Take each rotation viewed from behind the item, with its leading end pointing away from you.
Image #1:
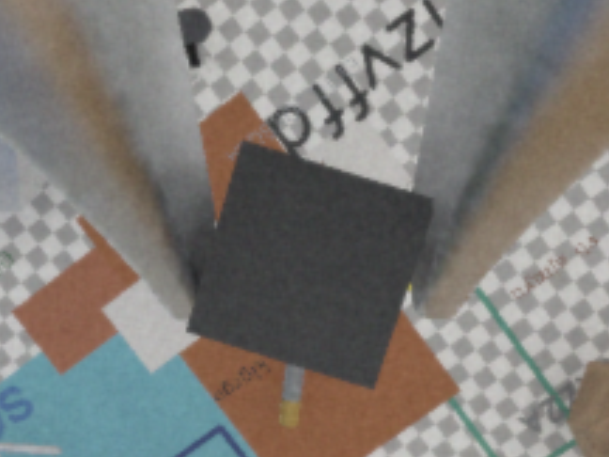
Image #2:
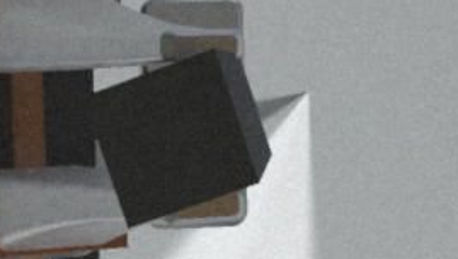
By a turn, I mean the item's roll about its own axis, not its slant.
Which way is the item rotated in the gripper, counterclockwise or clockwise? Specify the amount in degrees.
18 degrees clockwise

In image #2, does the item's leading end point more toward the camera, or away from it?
toward
